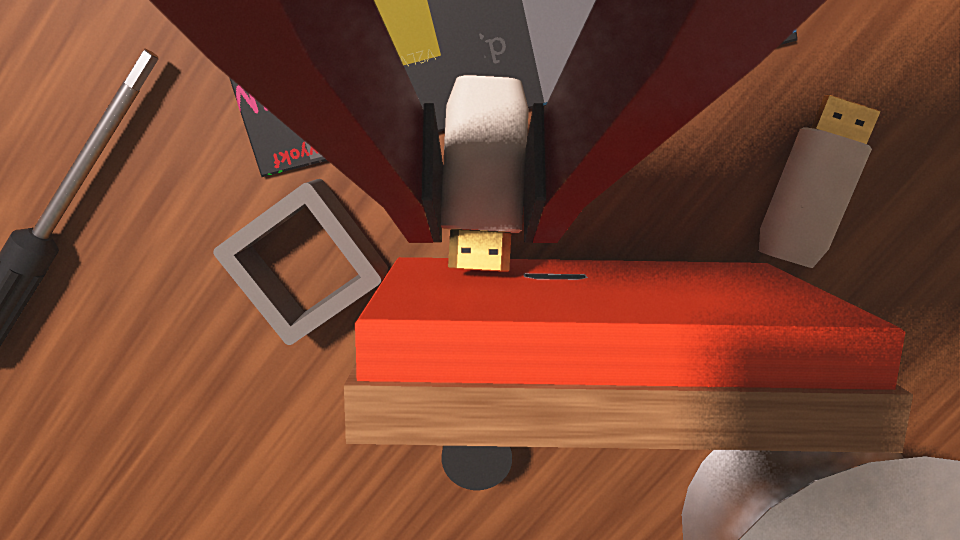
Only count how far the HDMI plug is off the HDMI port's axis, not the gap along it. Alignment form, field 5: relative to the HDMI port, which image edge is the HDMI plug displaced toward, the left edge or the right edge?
Left edge

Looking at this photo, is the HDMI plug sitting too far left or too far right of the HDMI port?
It's sitting too far left.

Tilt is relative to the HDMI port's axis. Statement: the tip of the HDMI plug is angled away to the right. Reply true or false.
false

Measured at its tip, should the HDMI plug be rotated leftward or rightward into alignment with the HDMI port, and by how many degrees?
Rightward, 2°

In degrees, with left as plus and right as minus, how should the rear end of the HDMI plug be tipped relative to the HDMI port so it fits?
+2°

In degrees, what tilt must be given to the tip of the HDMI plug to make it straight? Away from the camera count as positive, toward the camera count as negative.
+12°

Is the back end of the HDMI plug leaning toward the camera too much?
No

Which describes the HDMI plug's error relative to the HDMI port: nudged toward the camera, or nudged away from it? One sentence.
It's nudged toward the camera.

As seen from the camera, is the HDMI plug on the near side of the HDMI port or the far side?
near

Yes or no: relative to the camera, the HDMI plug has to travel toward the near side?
No
